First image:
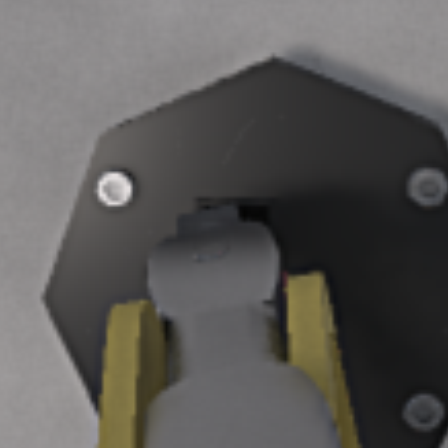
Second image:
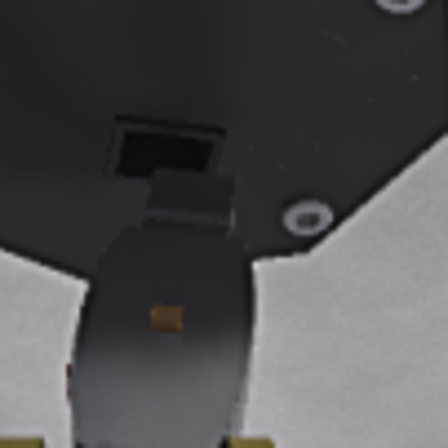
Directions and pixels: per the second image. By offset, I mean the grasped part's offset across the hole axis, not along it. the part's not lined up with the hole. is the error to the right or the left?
to the right
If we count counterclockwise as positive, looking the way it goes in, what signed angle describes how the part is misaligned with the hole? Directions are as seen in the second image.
9°
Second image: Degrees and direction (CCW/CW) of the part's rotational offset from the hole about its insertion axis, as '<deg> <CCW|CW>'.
9 CCW
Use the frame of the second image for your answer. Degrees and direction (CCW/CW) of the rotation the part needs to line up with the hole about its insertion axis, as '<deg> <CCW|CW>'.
9 CW
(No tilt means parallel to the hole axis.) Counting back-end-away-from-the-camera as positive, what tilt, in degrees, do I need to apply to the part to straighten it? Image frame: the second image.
9 degrees
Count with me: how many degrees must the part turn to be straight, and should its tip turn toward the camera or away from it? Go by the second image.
9 degrees, toward the camera.
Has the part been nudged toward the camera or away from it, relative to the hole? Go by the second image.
Away from it
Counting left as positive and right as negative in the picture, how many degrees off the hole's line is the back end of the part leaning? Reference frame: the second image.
7°
